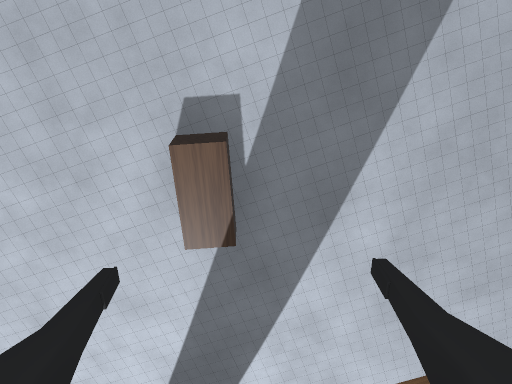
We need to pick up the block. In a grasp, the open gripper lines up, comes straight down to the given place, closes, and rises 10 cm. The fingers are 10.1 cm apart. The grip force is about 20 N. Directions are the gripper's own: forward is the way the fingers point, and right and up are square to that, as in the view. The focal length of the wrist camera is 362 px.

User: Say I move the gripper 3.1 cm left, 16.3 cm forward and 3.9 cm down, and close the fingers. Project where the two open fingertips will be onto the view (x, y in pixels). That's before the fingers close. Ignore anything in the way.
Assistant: [148, 200] and [266, 197]

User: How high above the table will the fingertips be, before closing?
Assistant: 1.7 cm

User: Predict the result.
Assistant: It's held firmly, and lifts cleanly.
